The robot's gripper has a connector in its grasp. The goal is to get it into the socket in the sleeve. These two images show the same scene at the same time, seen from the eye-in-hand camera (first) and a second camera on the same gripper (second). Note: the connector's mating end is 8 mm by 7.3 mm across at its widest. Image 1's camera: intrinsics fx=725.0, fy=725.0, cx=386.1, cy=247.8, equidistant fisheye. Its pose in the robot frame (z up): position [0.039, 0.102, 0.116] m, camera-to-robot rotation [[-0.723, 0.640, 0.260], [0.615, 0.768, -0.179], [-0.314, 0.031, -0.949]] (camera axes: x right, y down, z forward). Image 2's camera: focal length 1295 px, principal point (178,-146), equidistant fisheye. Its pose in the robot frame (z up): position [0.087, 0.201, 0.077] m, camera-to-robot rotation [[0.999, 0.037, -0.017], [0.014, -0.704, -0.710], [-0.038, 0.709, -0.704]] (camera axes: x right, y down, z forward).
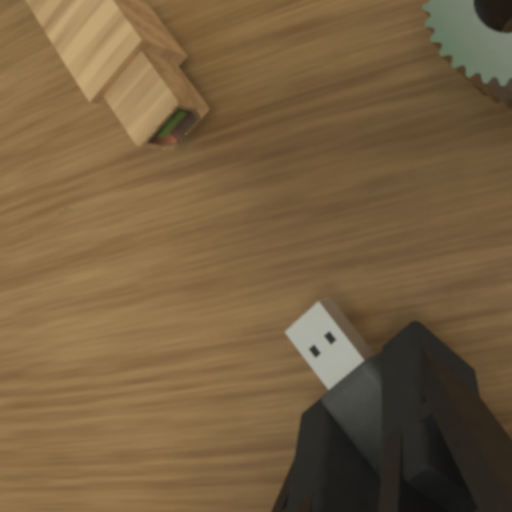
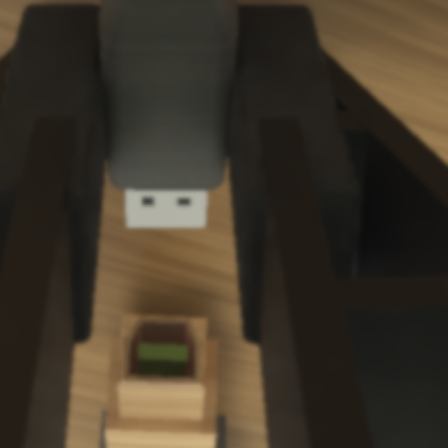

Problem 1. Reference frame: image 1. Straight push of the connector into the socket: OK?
Not yet. Turn the connector 2 degrees clockwise, as seen from its tail end. Then push it straight in.
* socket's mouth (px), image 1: (174,128)
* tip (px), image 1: (310,312)
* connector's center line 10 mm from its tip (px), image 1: (348,361)
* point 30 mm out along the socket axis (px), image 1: (271,259)
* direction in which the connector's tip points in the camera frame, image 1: [-0.61, -0.77, 0.18]
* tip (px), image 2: (165,198)
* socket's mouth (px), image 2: (162,349)
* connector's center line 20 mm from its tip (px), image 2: (167,91)
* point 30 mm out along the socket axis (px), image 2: (164,247)
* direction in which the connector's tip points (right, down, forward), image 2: [-0.01, 0.70, 0.71]
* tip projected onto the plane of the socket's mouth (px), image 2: (163,348)
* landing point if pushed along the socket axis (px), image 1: (175,128)
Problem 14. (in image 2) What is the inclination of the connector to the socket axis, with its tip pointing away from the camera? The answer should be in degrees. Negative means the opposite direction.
0
